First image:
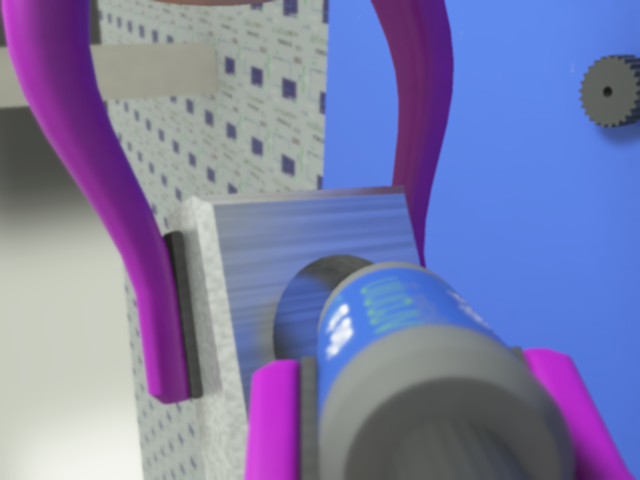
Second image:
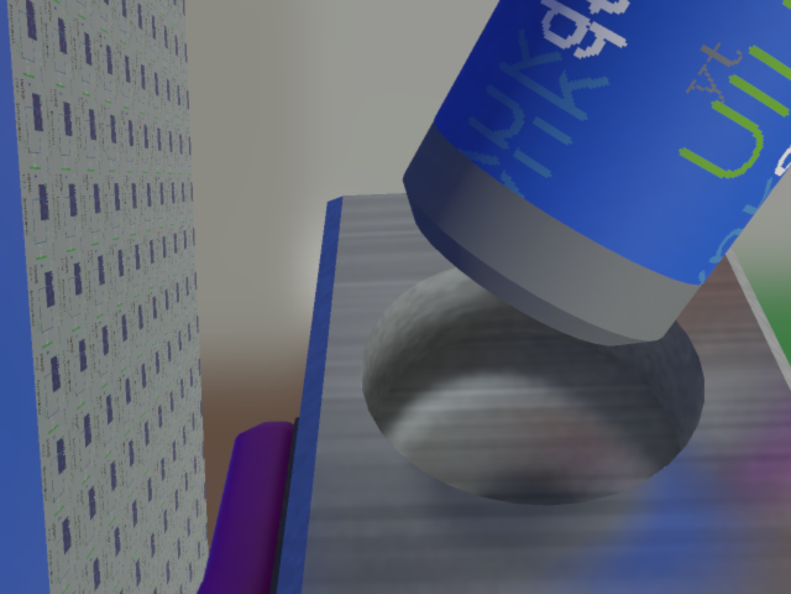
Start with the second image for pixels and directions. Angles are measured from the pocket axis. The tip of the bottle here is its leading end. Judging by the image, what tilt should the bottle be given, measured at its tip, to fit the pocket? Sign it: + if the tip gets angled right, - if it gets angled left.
28°
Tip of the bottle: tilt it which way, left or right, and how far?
28° to the right
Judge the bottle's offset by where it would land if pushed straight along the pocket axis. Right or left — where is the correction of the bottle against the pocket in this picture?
Right
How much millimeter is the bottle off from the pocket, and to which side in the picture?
1.1 mm to the left
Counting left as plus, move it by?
-1.1 mm
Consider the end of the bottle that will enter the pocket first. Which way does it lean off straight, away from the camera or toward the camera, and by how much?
Toward the camera, 24°
